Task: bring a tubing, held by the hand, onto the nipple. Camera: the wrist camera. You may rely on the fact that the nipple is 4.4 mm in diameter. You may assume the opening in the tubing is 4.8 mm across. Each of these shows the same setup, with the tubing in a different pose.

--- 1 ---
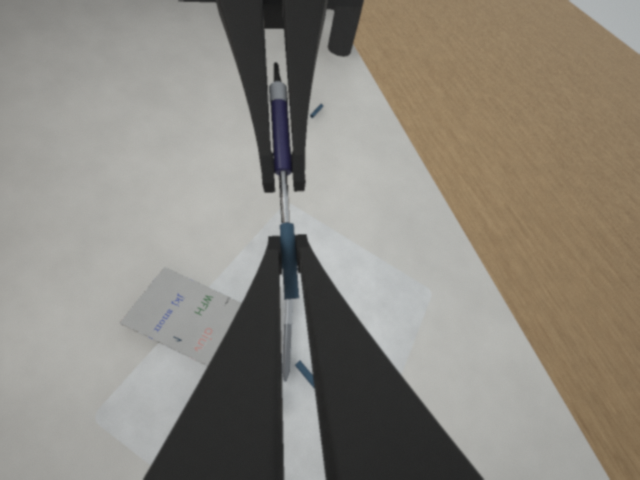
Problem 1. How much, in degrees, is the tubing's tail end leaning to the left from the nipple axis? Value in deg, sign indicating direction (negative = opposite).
0
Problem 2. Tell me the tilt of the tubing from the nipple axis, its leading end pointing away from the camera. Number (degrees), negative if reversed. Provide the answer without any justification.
0
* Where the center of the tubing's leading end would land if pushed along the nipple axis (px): (286, 223)

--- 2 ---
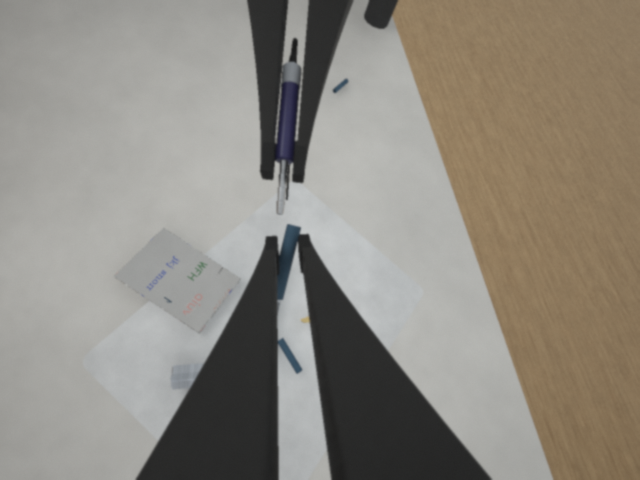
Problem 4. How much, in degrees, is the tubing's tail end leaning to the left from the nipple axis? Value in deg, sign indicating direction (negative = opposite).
9
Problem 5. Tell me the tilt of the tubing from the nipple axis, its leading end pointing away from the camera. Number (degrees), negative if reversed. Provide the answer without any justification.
-8
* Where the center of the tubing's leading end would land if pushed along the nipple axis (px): (295, 215)

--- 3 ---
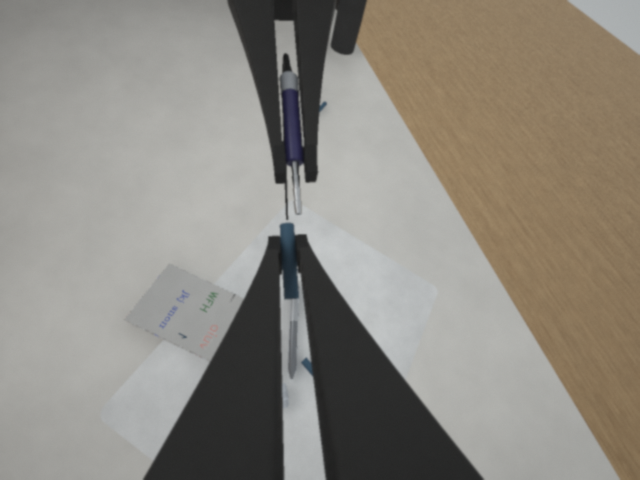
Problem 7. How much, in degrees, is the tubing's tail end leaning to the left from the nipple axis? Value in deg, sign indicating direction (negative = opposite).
0
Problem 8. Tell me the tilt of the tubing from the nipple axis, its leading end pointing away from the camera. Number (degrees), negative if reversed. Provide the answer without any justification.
0
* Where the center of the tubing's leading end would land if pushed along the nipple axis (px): (286, 216)

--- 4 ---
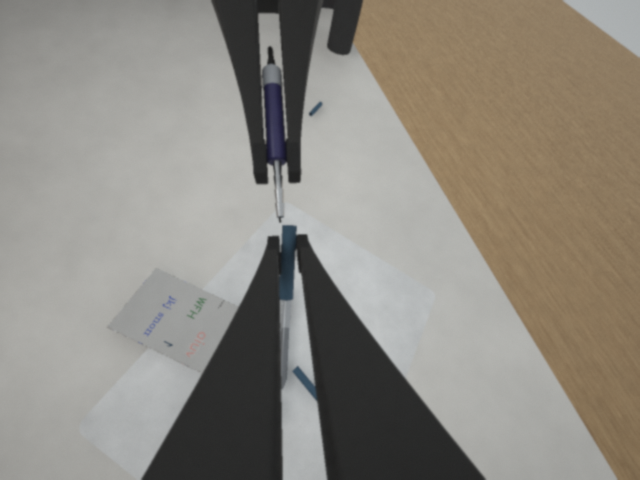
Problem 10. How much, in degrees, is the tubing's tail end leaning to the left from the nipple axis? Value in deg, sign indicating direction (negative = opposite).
6
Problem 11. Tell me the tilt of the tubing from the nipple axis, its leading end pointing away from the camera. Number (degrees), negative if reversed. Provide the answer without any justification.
-17
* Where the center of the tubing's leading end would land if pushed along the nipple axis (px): (289, 222)

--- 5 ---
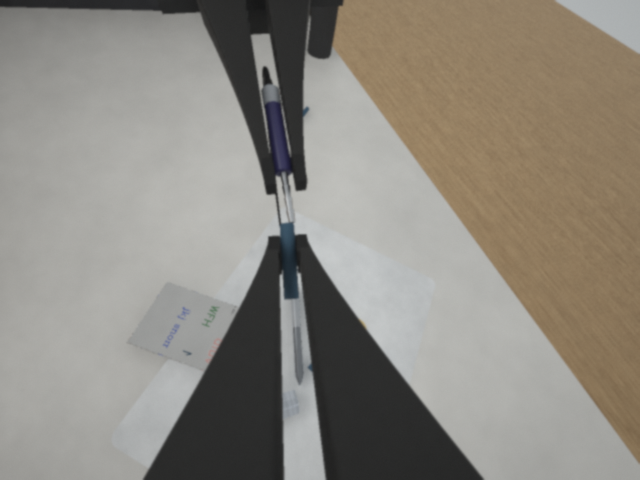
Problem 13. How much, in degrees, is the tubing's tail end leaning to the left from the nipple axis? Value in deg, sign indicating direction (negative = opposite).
5
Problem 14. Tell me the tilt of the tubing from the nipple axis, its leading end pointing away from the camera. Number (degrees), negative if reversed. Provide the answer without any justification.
-1
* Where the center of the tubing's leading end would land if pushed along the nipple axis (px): (286, 223)

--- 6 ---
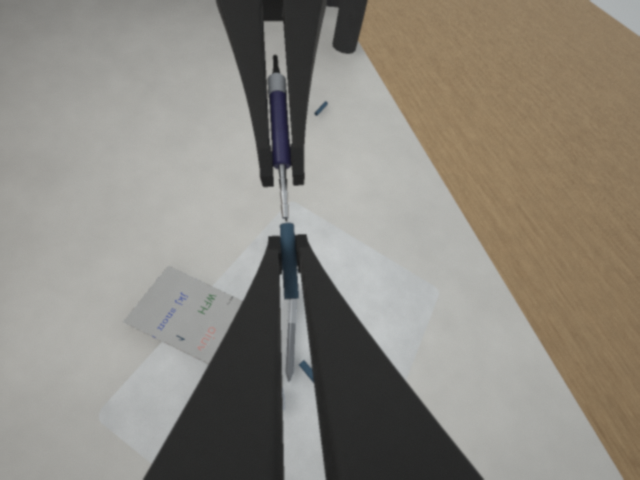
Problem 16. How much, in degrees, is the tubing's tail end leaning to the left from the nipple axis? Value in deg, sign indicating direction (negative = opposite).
0
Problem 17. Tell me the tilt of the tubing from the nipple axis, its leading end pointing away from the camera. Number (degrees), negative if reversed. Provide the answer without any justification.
0
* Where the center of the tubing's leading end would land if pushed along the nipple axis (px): (286, 220)
